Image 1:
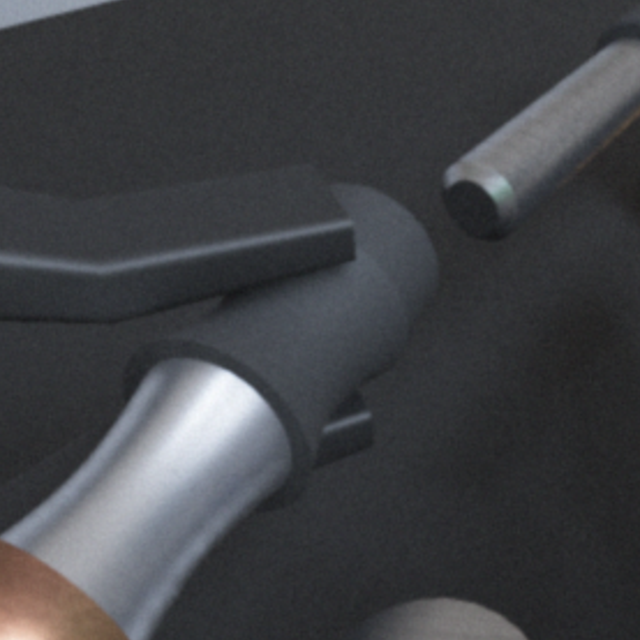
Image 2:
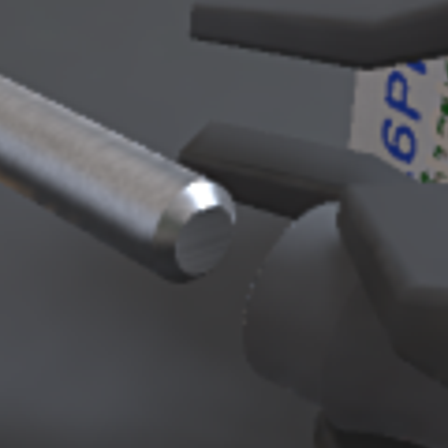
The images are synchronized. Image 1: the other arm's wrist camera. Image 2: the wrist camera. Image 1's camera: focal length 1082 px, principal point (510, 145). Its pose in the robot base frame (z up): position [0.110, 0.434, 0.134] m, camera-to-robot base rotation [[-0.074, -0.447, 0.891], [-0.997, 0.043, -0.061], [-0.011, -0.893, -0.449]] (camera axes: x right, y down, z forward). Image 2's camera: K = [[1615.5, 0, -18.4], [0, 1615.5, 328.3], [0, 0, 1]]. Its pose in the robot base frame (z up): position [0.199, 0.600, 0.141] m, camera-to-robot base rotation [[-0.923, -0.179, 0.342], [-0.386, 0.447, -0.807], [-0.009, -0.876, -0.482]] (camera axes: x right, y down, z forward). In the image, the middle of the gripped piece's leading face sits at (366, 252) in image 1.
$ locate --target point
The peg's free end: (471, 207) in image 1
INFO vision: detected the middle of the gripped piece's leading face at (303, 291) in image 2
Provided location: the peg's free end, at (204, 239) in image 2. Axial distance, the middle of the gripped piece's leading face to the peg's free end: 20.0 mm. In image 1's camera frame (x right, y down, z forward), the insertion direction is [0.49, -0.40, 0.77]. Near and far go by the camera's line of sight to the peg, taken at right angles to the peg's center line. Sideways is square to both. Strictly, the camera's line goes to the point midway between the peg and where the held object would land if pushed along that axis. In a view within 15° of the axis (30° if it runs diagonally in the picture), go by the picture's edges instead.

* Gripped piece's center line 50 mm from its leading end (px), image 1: (104, 557)
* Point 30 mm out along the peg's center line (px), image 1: (340, 318)
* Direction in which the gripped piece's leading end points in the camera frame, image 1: [0.36, -0.46, 0.81]
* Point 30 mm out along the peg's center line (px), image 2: (391, 342)
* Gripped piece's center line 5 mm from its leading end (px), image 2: (341, 309)
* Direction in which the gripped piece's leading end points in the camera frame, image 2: [-0.67, -0.39, 0.63]
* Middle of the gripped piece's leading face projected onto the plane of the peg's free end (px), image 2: (183, 225)
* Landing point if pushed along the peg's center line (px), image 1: (450, 185)
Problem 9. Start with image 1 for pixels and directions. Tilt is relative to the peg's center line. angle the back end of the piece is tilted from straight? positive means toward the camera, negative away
+4°
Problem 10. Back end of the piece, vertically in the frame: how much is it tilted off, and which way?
8°, down
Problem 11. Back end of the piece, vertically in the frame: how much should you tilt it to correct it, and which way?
8°, up
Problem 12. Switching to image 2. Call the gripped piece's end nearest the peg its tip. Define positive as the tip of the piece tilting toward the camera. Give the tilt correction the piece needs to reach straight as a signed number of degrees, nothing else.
-8
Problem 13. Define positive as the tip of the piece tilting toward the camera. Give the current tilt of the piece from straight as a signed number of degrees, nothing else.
8
